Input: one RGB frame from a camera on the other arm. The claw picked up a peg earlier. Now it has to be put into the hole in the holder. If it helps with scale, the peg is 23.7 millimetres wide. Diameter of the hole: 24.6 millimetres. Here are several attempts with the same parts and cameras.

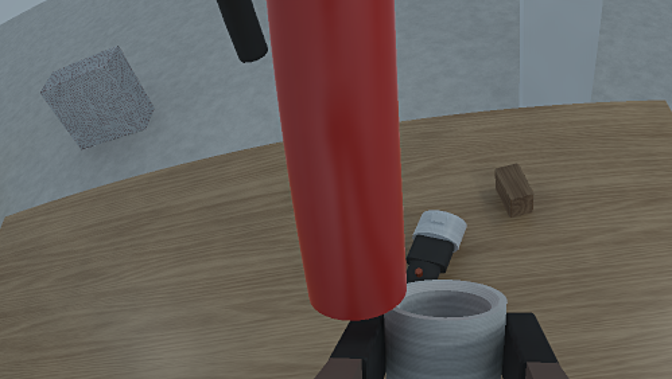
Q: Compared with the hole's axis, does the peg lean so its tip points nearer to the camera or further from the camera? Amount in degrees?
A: 16.9 degrees further
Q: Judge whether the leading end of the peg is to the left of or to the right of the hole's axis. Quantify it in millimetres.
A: 22.0 mm left
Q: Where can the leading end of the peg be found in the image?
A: (357, 289)
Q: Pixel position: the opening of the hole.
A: (445, 297)
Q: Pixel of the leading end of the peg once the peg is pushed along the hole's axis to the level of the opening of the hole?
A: (358, 314)
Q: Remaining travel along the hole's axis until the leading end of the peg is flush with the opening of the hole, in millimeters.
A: 6.5 mm

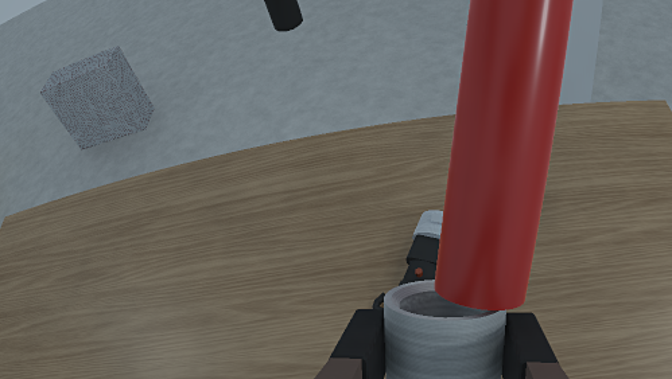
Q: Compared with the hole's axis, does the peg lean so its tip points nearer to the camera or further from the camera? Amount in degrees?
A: 1.9 degrees further
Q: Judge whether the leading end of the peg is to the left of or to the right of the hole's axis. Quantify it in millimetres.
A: 8.9 mm right
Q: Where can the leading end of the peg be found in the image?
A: (479, 292)
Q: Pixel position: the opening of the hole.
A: (445, 297)
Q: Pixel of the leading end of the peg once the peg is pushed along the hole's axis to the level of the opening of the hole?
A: (479, 302)
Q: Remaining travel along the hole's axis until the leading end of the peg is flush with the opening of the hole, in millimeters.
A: 2.9 mm

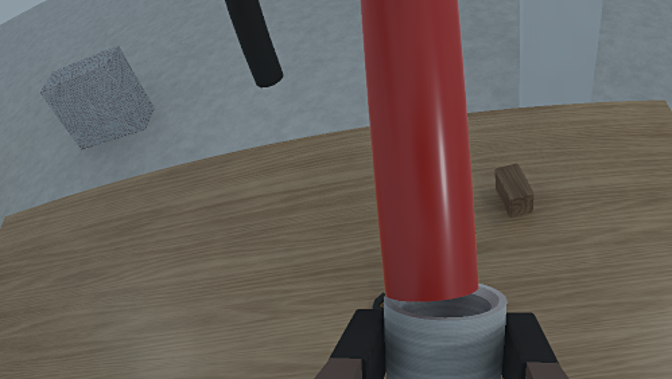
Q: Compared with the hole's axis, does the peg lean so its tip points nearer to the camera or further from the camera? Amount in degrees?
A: 5.5 degrees nearer
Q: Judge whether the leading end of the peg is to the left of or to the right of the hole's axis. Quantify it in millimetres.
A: 3.5 mm left
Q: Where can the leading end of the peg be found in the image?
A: (432, 289)
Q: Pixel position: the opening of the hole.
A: (445, 297)
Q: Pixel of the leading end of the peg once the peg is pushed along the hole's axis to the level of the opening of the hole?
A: (431, 304)
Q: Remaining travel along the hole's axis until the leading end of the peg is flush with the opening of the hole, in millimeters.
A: 4.1 mm

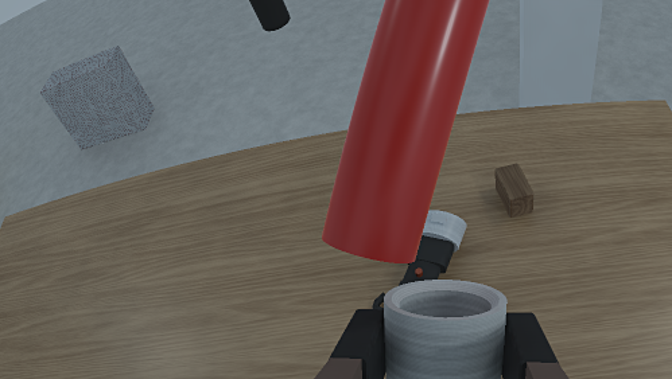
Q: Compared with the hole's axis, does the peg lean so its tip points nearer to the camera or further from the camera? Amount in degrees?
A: 3.2 degrees nearer
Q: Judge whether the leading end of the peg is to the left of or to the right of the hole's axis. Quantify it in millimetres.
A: 19.6 mm left
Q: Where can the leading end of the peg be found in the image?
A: (368, 247)
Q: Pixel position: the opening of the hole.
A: (445, 297)
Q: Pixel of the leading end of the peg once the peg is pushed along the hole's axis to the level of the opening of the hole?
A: (370, 305)
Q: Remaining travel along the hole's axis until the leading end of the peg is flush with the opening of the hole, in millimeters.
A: 15.2 mm
